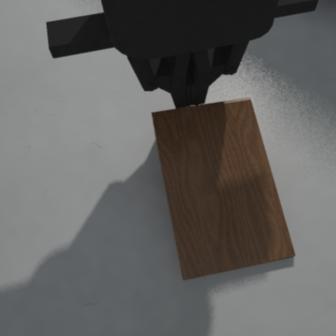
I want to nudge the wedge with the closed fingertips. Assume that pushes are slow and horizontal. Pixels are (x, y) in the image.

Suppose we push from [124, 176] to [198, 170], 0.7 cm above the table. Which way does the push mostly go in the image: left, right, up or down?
right

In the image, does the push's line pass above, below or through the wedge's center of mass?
Through it

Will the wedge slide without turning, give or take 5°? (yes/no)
yes
